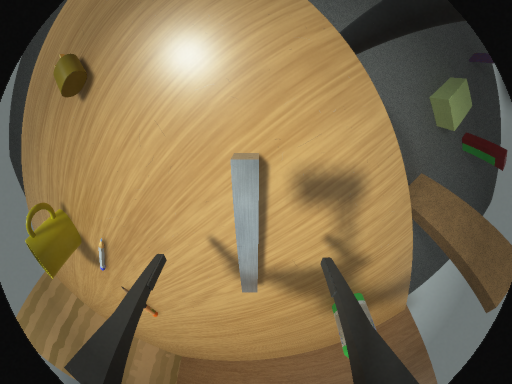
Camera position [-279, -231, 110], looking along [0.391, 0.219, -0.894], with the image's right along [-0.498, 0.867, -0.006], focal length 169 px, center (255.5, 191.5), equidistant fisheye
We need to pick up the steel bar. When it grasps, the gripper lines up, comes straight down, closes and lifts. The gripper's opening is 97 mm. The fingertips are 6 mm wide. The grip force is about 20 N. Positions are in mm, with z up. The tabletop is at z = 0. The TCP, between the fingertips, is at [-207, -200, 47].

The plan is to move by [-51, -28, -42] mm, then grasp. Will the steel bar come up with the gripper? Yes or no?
No

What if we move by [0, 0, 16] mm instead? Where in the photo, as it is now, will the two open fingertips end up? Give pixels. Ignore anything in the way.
[156, 276] and [328, 281]

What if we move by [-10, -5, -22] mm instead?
[173, 222] and [315, 223]

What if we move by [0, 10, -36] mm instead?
[194, 229] and [316, 228]

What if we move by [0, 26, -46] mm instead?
[214, 229] and [326, 228]

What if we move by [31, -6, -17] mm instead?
[161, 258] and [281, 265]

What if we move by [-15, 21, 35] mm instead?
[186, 312] and [380, 297]

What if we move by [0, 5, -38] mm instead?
[189, 225] and [311, 225]
